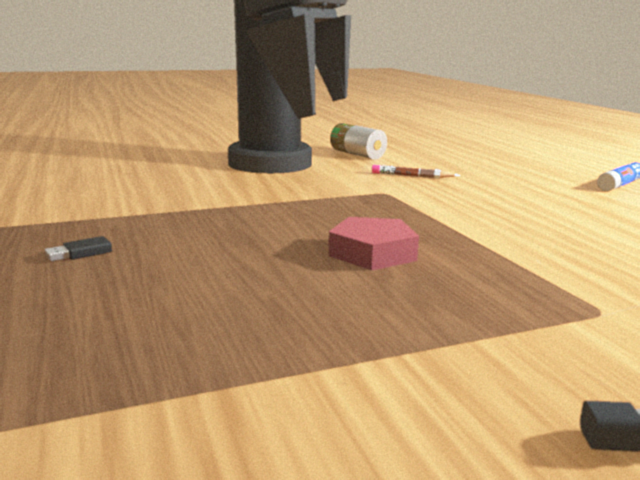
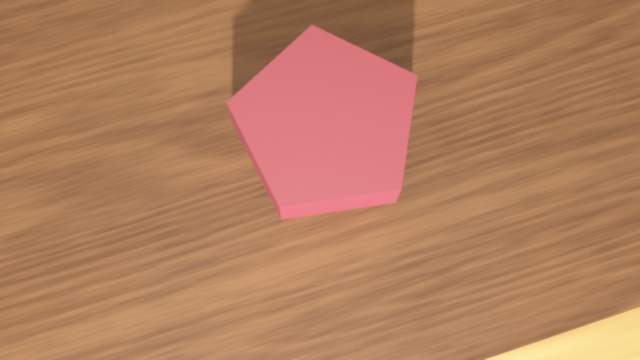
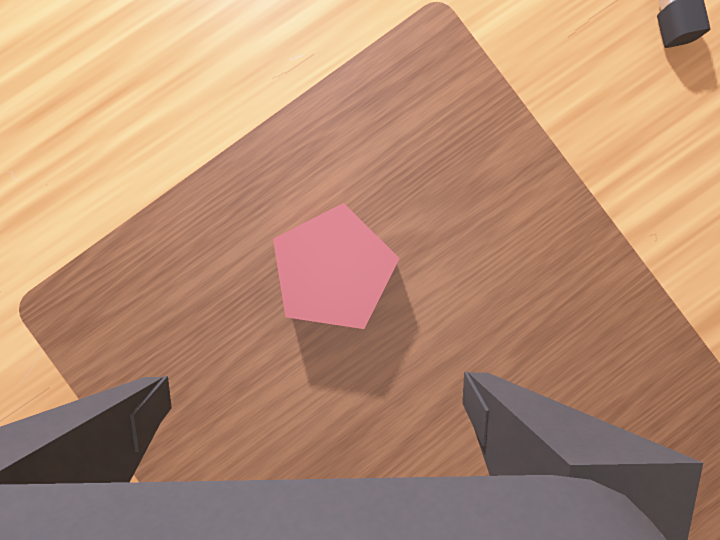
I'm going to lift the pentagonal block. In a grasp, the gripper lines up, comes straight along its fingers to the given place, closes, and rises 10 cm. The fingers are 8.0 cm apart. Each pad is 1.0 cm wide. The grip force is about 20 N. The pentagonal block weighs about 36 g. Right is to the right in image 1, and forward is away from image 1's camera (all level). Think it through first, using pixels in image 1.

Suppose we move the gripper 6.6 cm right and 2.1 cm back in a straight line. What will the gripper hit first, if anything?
Path of the gripper's tip: (325, 107) to (432, 114)
Height above the table: 9.6 cm to 9.6 cm
Nothing is in the way.
Answer: Nothing
